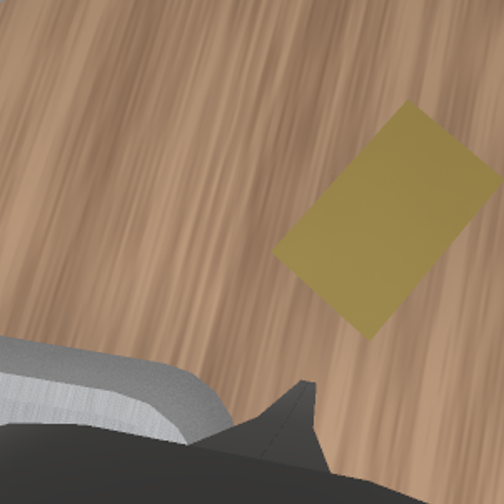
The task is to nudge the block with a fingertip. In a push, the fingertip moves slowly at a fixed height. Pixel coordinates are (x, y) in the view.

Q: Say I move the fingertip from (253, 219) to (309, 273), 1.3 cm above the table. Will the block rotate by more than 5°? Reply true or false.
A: true
